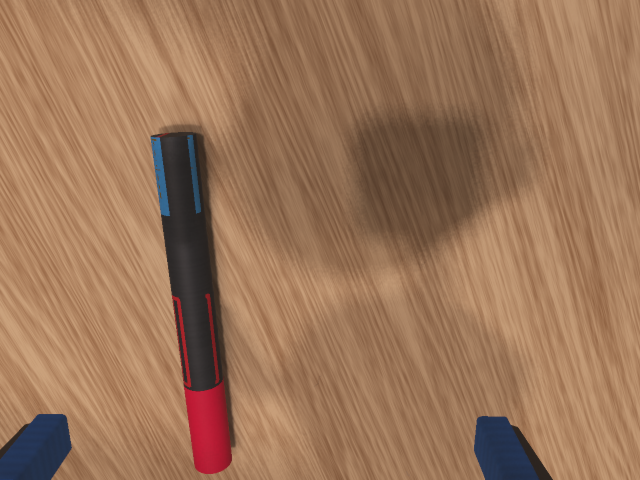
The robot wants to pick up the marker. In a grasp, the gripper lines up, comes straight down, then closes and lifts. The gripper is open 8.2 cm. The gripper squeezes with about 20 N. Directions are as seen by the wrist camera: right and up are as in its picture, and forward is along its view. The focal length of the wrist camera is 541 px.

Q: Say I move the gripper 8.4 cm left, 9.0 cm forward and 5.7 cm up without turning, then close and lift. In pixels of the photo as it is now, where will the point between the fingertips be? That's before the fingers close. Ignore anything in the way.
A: (66, 190)

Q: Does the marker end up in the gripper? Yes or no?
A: No
